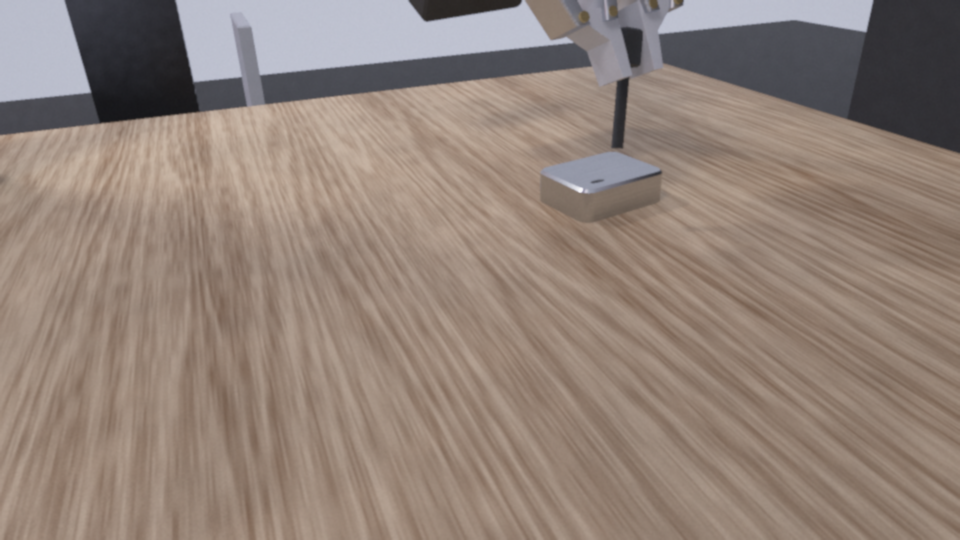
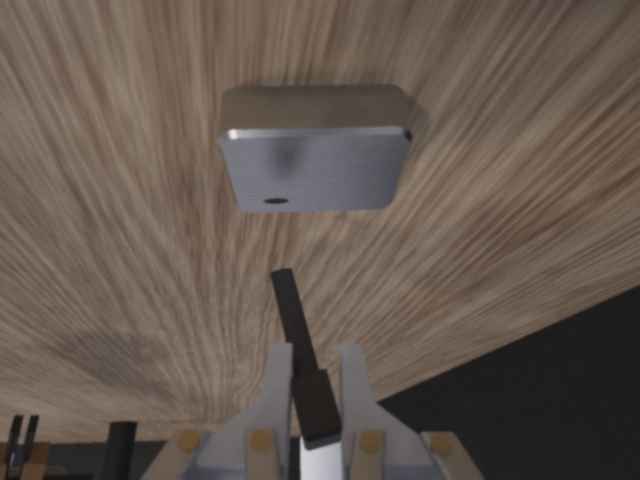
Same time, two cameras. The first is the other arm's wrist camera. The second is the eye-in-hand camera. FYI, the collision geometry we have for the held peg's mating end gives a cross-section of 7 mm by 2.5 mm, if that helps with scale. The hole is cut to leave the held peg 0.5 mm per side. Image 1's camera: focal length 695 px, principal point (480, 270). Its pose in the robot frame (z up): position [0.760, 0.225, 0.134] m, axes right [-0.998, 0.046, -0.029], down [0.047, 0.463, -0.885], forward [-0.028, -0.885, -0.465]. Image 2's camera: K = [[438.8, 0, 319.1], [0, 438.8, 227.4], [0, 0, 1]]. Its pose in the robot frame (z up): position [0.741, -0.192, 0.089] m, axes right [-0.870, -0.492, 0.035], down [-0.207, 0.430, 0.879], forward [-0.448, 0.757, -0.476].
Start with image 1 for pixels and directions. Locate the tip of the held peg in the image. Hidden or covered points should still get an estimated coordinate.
(617, 148)
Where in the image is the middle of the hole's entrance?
(597, 181)
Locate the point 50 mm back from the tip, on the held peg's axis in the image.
(627, 32)
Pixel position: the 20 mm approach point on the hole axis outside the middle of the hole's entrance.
(599, 140)
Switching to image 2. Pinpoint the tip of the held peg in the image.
(280, 271)
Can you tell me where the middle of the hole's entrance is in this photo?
(276, 201)
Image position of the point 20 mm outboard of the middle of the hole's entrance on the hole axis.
(275, 259)
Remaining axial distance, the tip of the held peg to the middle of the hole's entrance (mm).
19 mm
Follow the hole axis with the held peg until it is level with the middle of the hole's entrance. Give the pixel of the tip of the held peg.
(281, 218)
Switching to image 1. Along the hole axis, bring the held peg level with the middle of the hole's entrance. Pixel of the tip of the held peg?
(614, 187)
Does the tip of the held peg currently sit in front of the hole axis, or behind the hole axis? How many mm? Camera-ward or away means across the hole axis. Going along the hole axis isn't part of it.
In front, 8 mm
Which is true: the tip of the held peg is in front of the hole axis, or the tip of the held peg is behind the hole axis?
In front
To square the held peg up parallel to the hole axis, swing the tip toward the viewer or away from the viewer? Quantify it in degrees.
Away, 18 degrees
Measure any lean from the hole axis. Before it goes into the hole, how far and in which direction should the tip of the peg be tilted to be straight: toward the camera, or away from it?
18° away from the camera
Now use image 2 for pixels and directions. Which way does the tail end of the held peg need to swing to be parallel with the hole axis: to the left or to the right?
Left
